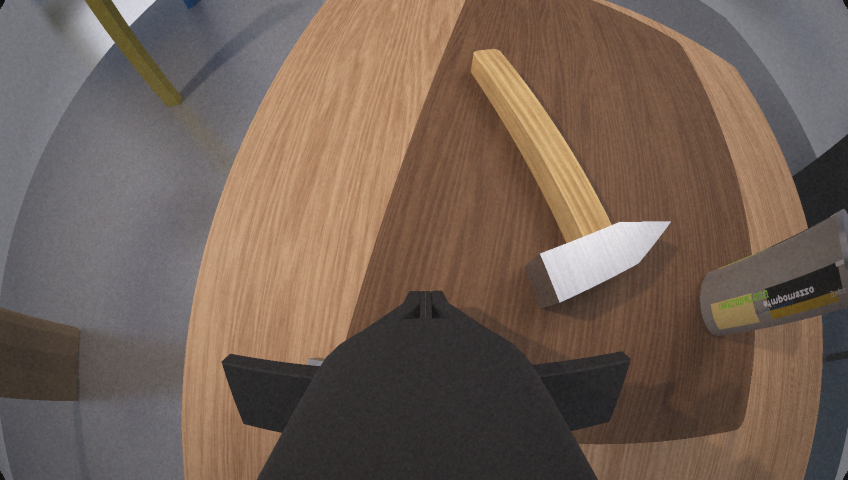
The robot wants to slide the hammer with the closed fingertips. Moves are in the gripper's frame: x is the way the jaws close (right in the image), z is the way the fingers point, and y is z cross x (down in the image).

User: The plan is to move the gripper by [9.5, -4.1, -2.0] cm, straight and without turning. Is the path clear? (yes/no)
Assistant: yes

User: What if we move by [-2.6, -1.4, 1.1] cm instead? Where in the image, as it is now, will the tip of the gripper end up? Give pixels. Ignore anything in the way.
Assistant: [377, 272]

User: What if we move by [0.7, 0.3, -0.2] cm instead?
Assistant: [439, 310]

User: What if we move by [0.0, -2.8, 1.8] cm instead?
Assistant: [425, 243]
